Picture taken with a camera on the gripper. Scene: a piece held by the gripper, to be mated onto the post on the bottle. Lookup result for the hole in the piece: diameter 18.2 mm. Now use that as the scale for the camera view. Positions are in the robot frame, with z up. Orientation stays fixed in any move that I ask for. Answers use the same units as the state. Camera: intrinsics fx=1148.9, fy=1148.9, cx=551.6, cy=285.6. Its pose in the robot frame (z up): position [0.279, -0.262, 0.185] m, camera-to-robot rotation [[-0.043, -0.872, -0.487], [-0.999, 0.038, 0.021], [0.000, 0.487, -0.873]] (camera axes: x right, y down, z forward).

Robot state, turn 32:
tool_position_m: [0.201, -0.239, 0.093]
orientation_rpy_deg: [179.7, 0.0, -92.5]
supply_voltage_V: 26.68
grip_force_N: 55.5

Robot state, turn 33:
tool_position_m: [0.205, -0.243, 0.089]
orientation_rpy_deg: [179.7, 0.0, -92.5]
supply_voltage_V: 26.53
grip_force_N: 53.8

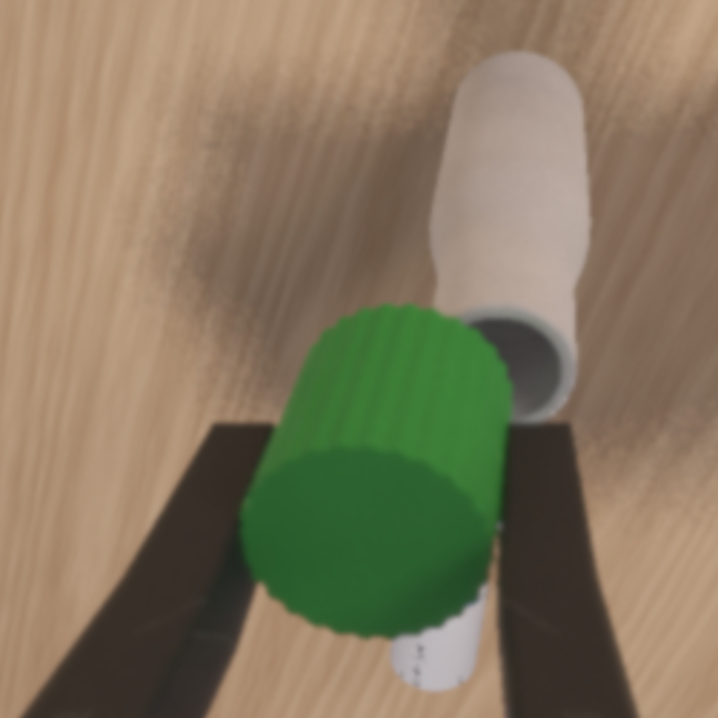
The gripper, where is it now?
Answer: [0.205, -0.243, 0.089]
